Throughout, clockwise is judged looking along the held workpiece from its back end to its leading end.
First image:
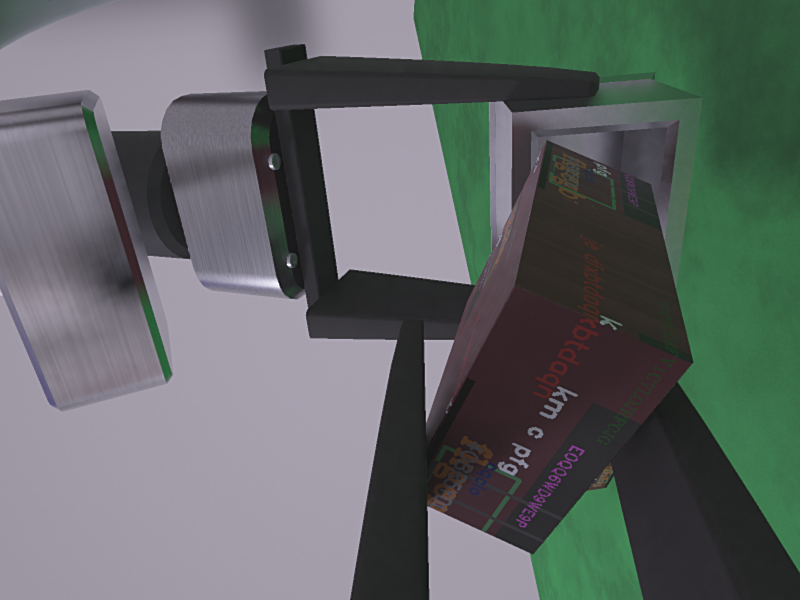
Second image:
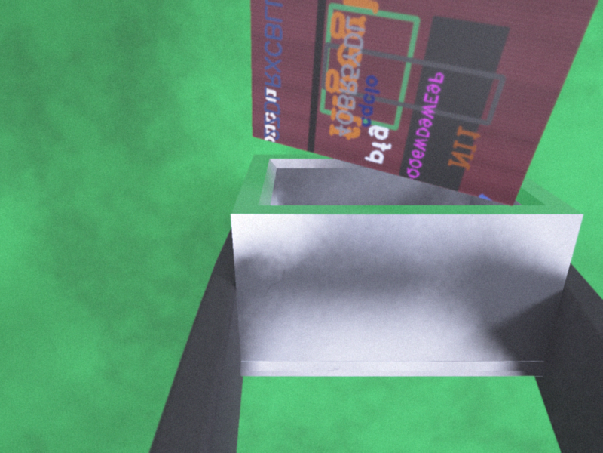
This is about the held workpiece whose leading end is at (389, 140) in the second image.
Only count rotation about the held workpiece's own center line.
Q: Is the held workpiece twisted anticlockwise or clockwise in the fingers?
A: clockwise
